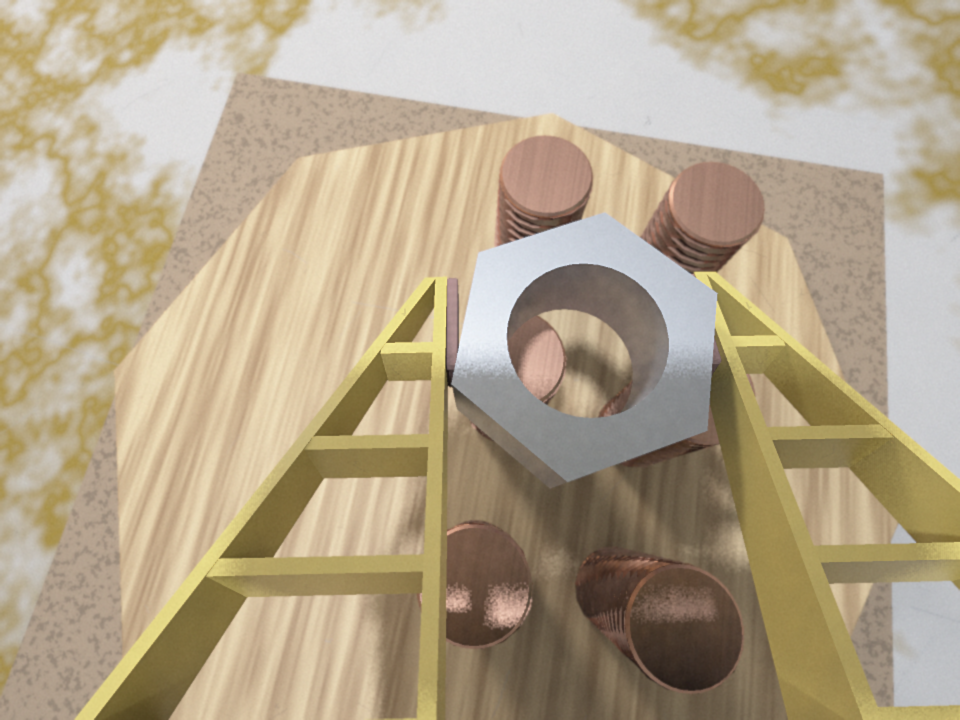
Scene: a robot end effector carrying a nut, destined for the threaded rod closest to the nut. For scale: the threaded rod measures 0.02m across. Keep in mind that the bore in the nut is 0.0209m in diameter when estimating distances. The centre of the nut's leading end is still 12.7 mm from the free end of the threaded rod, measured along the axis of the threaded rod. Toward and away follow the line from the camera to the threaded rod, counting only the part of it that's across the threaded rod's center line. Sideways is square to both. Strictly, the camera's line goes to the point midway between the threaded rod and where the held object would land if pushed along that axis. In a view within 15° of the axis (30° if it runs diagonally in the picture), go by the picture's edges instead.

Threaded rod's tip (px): (514, 357)
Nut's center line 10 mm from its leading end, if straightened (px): (578, 353)
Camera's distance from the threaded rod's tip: 10.0 cm

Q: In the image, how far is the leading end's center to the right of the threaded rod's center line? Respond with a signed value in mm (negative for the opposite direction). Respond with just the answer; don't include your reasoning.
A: +9
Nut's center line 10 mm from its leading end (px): (578, 353)

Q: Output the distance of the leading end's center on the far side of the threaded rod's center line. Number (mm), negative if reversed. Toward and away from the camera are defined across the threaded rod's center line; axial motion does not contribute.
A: -3

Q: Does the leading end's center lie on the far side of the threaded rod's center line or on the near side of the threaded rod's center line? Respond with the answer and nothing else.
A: Near side
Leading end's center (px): (567, 371)
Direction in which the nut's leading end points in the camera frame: [0.00, 0.27, 0.96]

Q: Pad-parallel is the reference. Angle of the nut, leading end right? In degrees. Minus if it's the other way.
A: 0
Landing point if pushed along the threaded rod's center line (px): (556, 388)
